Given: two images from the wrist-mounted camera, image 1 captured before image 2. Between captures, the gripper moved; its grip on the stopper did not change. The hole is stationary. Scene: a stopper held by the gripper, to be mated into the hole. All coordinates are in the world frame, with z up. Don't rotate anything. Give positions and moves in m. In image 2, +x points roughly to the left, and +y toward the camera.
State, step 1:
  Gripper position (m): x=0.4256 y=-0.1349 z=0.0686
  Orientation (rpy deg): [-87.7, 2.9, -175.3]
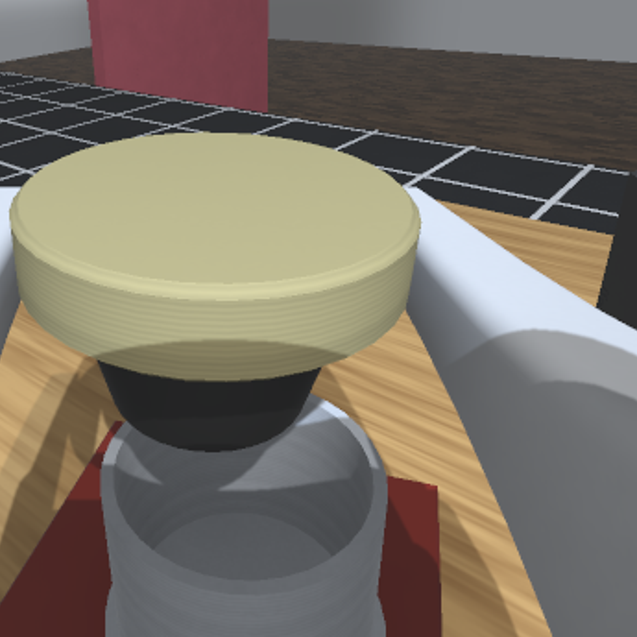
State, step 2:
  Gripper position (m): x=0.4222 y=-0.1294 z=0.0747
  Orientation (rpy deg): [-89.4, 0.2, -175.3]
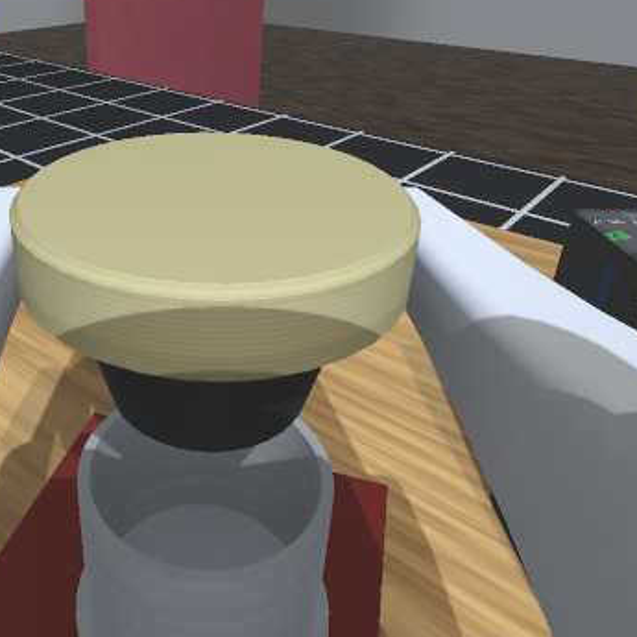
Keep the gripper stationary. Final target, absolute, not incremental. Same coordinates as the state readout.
x=0.4222 y=-0.1294 z=0.0747
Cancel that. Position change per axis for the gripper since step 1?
x=-0.0034 y=0.0055 z=0.0061
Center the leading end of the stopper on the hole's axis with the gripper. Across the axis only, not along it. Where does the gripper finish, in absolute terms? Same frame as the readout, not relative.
x=0.4224 y=-0.1294 z=0.0747
